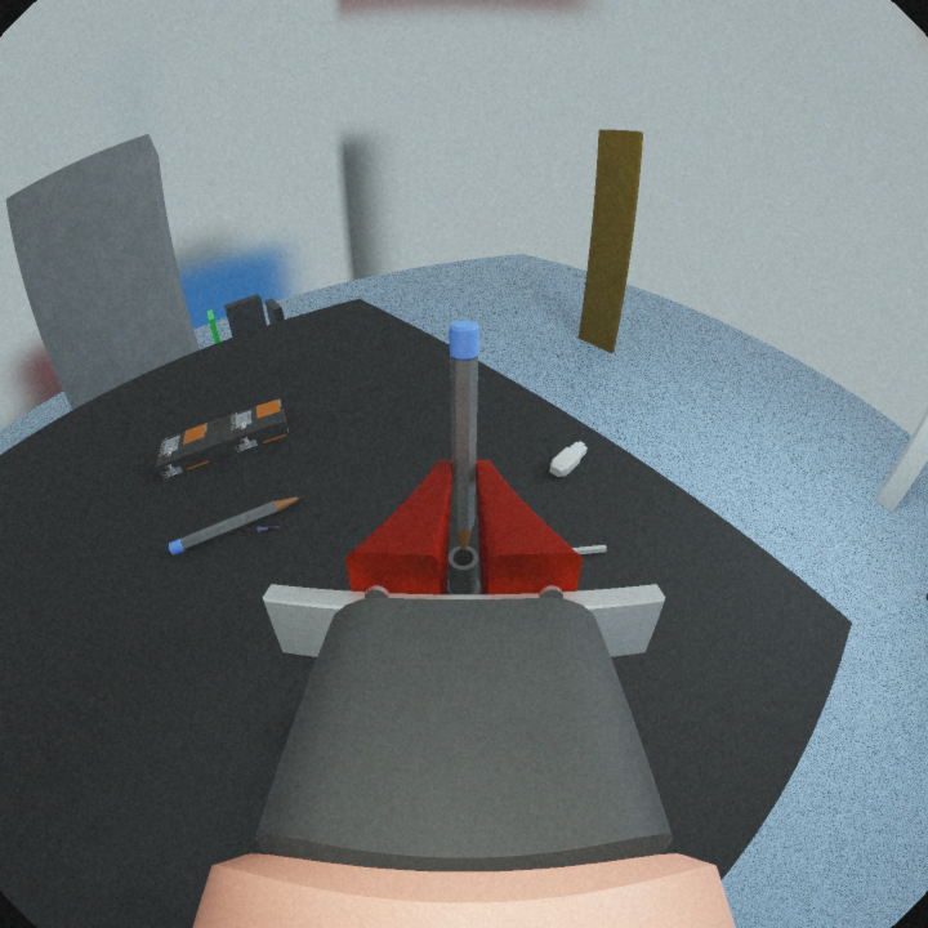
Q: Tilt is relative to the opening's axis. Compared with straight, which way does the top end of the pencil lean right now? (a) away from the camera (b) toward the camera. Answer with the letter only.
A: a
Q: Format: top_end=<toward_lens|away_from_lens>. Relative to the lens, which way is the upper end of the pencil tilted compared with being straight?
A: top_end=away_from_lens
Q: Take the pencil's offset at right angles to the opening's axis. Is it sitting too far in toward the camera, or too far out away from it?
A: Too far in toward the camera
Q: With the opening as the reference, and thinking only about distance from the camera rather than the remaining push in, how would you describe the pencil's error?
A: Closer to the camera than the target
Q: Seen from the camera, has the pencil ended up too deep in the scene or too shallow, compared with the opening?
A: Too shallow
